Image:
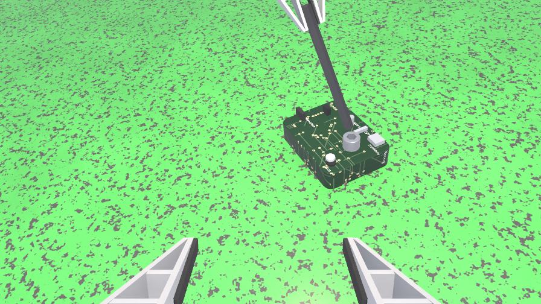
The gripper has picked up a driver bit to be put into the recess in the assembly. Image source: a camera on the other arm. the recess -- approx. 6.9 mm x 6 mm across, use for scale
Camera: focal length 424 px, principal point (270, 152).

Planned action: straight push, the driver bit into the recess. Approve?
Not yet. Swing the driver bit's back end 19 degrees right and 10 degrees towards the camera, pivoting on its tip. Roll it 4 degrees counterclockwise, as seen from its back end. Move the driver bit 1.8 mm right and 3.6 mm away from the camera. Then slide it straight in.
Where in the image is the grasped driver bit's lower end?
(349, 128)
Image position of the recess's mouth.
(351, 136)
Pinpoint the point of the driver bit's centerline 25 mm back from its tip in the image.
(337, 94)
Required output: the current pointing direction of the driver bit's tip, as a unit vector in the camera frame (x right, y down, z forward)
[0.38, 0.81, 0.44]
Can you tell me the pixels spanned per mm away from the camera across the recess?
1.0
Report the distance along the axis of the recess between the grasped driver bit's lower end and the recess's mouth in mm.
10.3 mm
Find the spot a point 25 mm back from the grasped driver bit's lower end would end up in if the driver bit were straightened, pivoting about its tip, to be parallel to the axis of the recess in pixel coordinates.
(350, 96)
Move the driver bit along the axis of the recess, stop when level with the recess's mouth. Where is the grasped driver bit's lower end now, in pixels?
(348, 140)
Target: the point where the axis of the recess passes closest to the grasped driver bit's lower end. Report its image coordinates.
(352, 124)
